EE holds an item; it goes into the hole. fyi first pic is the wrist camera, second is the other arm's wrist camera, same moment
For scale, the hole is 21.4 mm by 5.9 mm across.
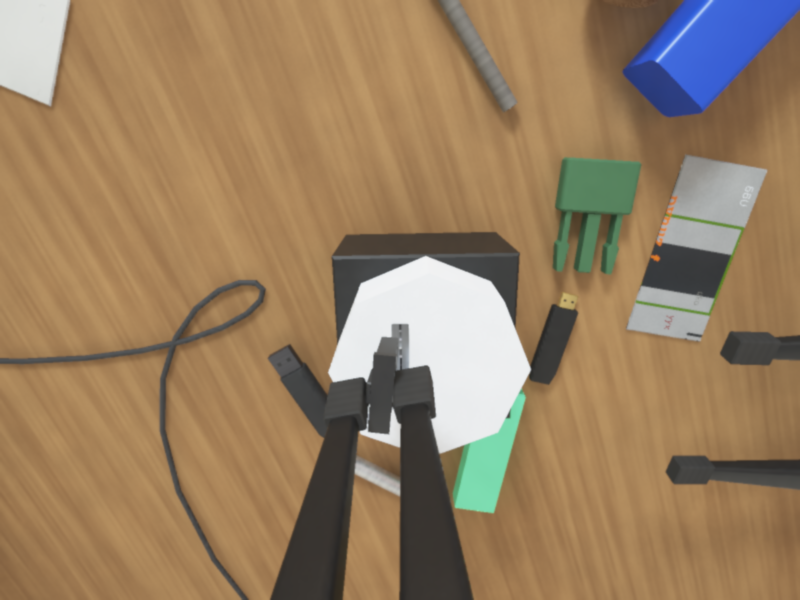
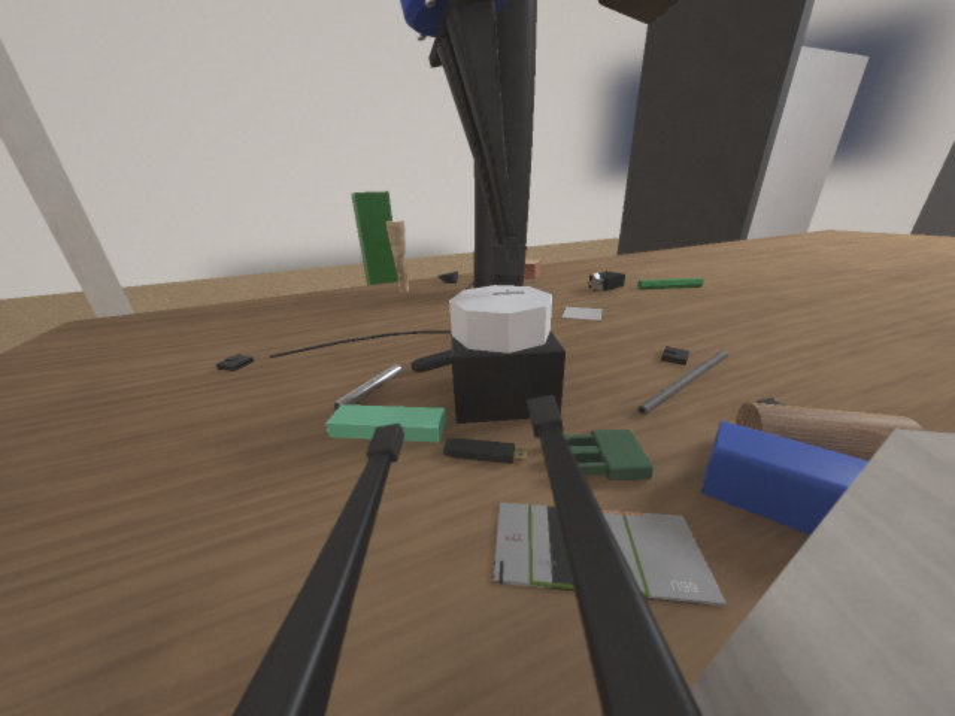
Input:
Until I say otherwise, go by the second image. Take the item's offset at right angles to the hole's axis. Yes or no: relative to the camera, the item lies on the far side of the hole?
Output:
Yes

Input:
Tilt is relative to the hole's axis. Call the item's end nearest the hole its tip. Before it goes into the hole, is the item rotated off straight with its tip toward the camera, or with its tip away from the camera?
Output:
It's rotated with its tip toward the camera.

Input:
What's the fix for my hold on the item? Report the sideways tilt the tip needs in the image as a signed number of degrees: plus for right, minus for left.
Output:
4°
